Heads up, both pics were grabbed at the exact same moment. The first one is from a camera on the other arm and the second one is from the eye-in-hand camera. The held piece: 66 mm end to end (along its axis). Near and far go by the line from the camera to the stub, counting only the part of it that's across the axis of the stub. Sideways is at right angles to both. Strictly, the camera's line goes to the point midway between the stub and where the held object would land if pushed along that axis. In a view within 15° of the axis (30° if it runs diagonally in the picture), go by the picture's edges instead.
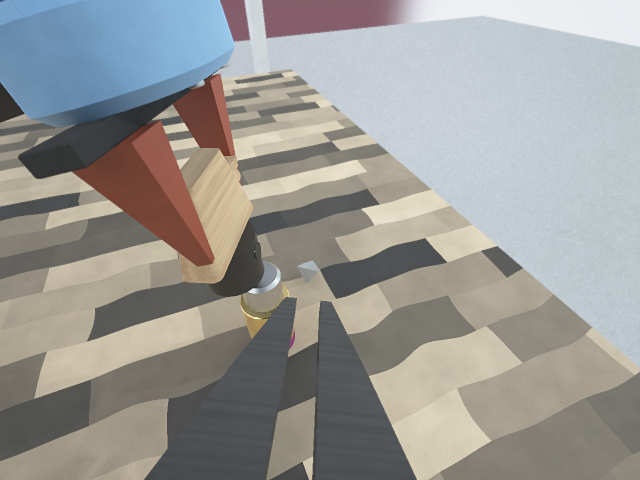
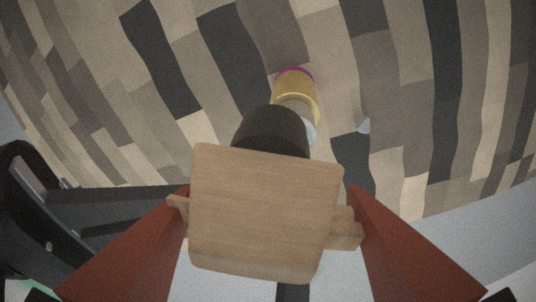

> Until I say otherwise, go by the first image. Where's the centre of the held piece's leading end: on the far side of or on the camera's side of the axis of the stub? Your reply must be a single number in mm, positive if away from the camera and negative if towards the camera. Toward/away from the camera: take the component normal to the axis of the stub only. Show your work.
The first image: leading end at [235, 273], stub at [259, 274]
The second image: leading end at [272, 135], stub at [292, 138]
Let g be the gap along the axis, d the offset away from the first image's camera, and s the offset to the right in the first image
s ≈ -12.4 mm
In the first image it looks 3.4 mm out along the axis: 0.67 g + 0.74 d + 0.04 s = 3.4
In the second image it looks -9.3 mm across the axis (right is positive): 0.95 d + 0.31 s = -9.3
Solving: g = 12.2 mm, d = -5.7 mm
Final answer: -5.7

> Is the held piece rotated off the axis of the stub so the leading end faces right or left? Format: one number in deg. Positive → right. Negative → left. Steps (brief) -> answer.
Leading end at [235, 273]
50 mm back along its center line: [206, 198]
If it were straight, that would be at [212, 198]
The difference has a component of 5.7 px left
At about 2.38 px/mm, that's 5.7 / 2.38 = 2.4 mm
Its tail end leans asin(2.4 / 50) = 3° that way, so its leading end points right
Final answer: +3
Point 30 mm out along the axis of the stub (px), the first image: [250, 237]
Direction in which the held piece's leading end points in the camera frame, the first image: [0.07, 0.72, 0.69]
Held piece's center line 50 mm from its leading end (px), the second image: [258, 223]
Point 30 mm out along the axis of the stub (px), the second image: [291, 179]
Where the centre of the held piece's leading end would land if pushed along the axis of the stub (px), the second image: [274, 121]
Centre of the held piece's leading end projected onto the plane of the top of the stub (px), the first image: [240, 287]
